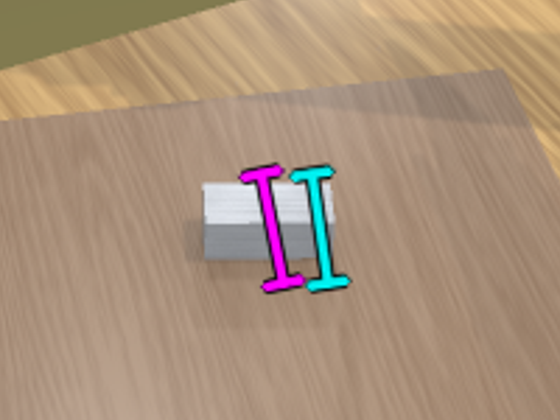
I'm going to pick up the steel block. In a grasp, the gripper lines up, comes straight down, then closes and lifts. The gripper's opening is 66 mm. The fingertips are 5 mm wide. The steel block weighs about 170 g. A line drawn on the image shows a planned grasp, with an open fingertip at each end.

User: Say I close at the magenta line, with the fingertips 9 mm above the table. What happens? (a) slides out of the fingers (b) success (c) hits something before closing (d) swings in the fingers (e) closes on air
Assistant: b
